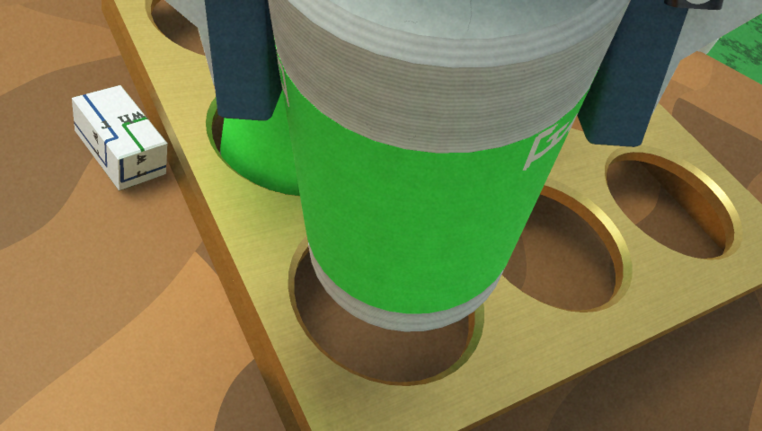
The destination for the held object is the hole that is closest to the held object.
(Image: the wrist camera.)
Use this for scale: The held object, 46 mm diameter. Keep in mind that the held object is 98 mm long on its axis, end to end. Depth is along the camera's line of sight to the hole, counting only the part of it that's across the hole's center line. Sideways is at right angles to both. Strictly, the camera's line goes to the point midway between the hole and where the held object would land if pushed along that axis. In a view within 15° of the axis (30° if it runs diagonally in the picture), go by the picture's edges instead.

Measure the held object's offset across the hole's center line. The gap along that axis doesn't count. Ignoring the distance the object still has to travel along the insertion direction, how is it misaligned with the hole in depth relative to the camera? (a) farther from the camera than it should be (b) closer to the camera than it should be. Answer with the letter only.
b
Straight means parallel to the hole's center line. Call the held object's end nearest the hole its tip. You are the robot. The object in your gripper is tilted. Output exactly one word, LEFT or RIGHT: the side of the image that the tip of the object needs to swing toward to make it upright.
LEFT
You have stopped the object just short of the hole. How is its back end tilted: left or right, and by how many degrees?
Left, 9°
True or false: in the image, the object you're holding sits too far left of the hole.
True
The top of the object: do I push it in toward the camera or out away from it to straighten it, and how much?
Out away from the camera, 17 degrees
